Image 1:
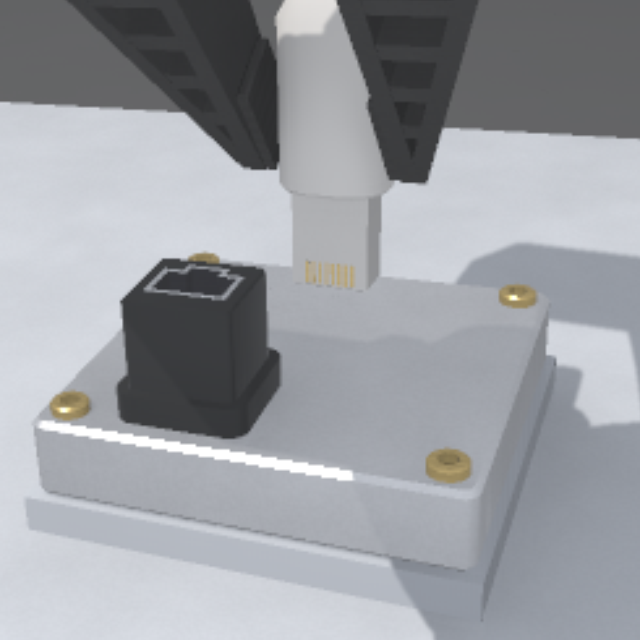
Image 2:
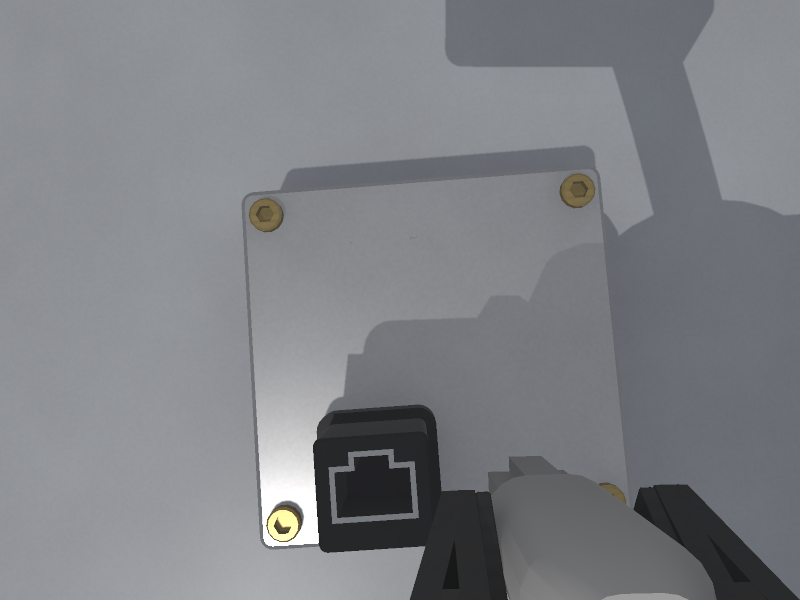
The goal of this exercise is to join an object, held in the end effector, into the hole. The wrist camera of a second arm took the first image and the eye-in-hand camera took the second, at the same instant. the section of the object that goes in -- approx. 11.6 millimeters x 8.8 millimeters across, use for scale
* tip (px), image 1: [336, 279]
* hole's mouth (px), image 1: [194, 283]
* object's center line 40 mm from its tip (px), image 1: [336, 15]
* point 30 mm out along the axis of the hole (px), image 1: [182, 102]
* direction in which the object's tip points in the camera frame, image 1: [0.07, 0.90, 0.43]
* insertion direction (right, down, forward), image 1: [0.08, 0.89, 0.44]
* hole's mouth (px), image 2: [373, 492]
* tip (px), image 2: [526, 492]
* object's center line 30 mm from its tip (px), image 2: [583, 564]
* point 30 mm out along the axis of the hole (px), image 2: [354, 565]
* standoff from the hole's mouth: 3.7 mm
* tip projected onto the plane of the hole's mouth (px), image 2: [521, 486]
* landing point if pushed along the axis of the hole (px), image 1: [336, 301]
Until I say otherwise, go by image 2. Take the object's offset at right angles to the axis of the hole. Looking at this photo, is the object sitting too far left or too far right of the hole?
It's sitting too far right.
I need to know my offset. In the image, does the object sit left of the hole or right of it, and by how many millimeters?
Right of it, 23.9 mm
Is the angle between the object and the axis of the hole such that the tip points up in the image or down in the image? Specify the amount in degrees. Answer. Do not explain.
down, 1°
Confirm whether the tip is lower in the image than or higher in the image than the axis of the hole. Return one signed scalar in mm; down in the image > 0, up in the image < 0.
-1.1
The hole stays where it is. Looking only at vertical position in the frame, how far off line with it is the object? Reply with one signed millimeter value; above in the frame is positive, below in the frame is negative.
+1.1 mm
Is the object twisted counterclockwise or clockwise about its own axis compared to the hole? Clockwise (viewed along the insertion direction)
clockwise
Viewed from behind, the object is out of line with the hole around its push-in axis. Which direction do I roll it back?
Counterclockwise
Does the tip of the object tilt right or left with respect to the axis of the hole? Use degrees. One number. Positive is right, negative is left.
0
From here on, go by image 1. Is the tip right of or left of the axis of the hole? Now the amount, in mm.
right, 22.3 mm
